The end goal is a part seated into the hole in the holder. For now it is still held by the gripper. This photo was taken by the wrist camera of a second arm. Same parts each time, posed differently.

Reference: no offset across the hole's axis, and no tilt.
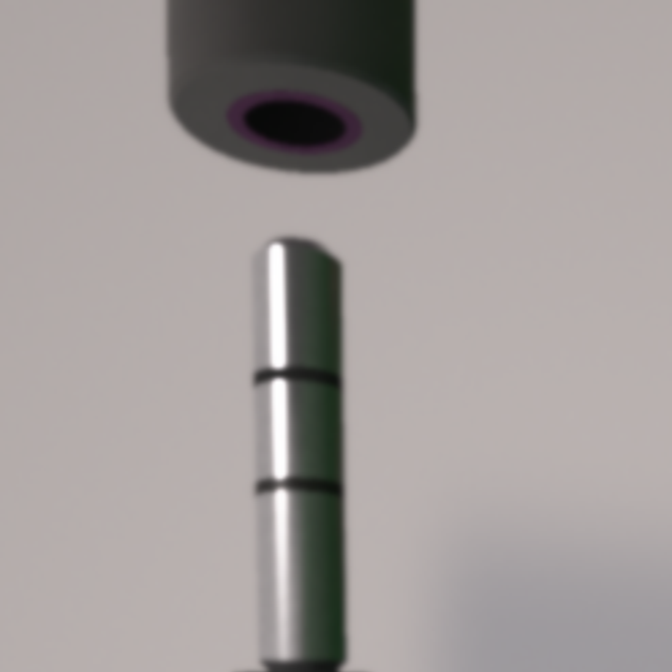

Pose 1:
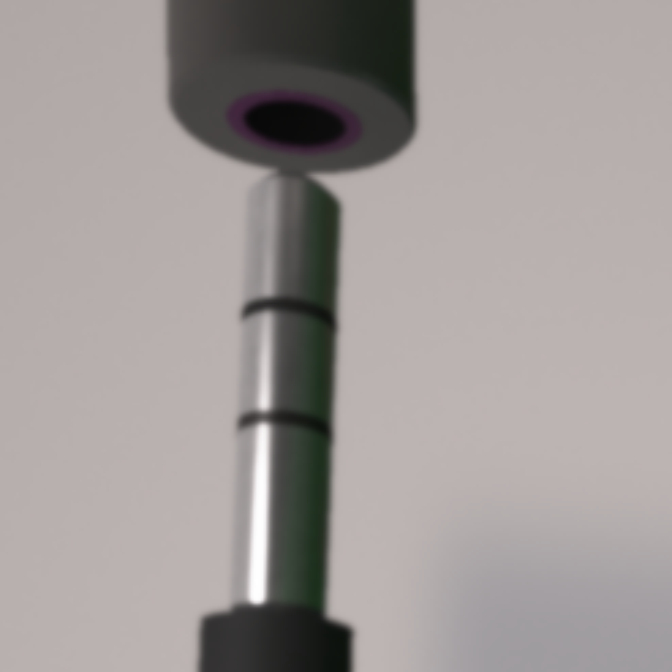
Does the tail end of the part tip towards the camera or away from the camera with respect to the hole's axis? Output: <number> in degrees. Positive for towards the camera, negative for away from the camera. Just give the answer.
7

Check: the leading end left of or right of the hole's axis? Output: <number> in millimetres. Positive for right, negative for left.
-0.1

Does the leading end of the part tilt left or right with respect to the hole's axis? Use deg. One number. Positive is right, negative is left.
3

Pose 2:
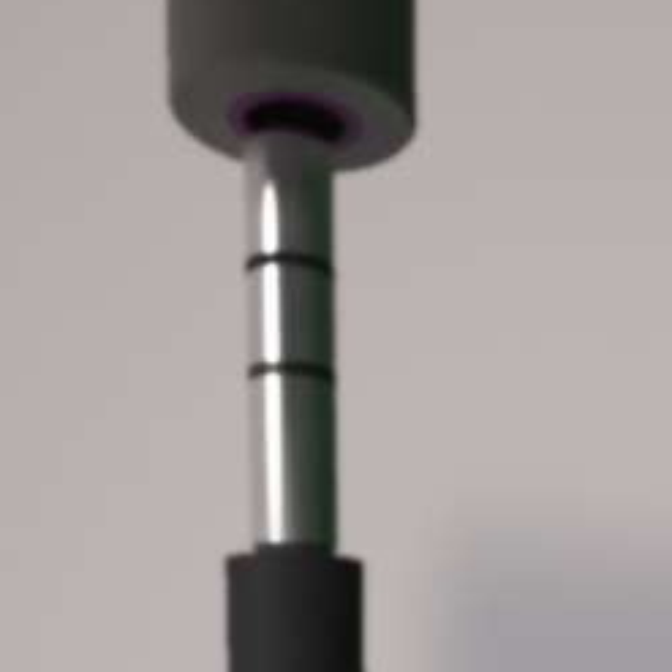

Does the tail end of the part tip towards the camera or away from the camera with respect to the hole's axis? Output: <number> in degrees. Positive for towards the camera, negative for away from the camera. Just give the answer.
0

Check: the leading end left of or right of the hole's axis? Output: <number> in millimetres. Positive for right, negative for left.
-0.5

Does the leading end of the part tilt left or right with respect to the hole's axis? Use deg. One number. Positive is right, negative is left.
0

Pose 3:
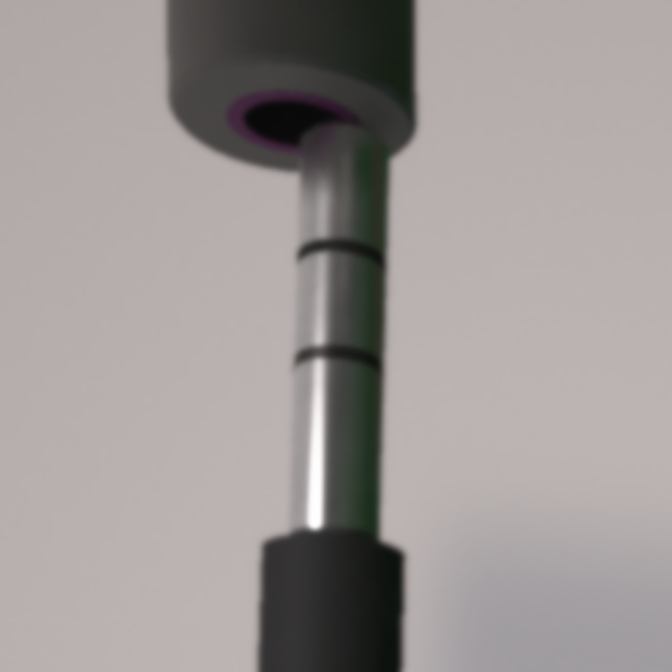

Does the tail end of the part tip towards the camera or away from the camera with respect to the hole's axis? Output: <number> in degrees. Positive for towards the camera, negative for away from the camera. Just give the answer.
7

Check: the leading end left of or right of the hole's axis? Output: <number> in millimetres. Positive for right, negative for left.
3.5

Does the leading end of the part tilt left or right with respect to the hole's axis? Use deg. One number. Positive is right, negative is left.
2

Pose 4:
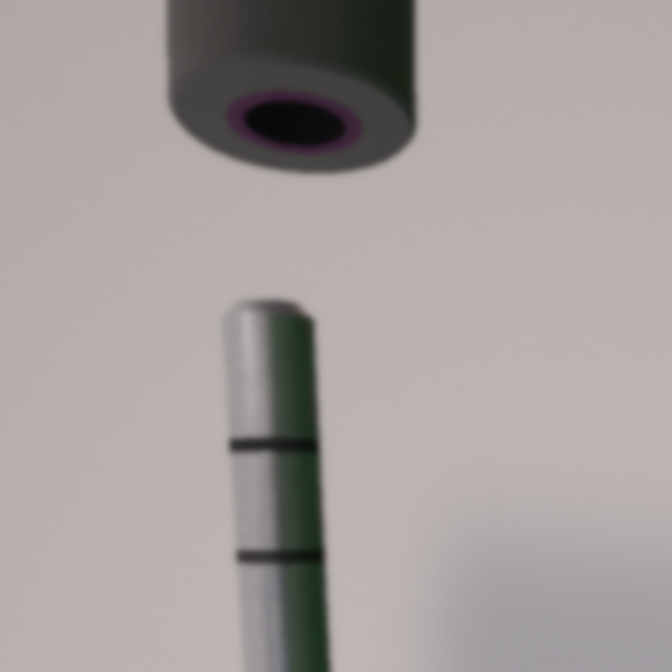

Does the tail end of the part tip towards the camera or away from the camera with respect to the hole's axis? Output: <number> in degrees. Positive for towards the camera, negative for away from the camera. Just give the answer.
-9

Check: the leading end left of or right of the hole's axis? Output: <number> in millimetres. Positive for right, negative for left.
-2.1

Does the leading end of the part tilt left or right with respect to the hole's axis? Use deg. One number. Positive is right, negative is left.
-2
